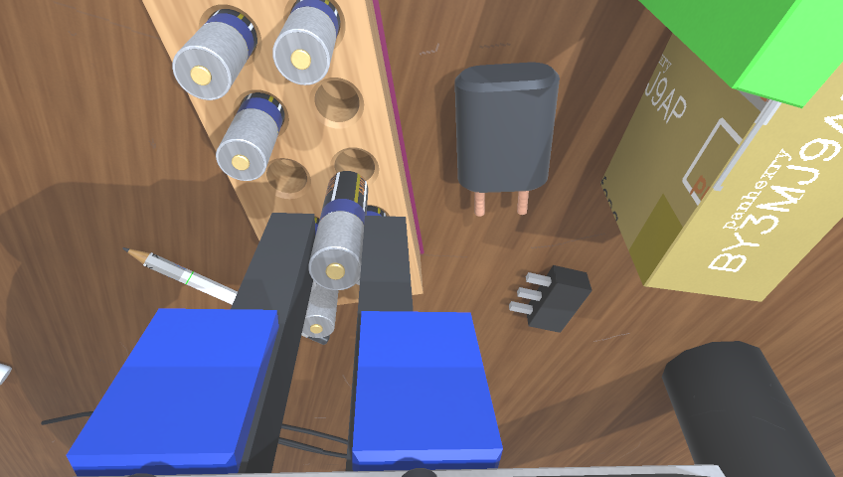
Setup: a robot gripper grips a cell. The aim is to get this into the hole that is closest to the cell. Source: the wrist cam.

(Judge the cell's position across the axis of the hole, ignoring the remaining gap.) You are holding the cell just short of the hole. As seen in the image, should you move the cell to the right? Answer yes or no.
Yes
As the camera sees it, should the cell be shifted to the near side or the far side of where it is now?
the near side
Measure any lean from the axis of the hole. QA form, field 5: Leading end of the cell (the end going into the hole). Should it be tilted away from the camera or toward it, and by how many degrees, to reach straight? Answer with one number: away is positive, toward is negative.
-9°
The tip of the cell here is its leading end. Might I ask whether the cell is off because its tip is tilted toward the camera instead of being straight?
No
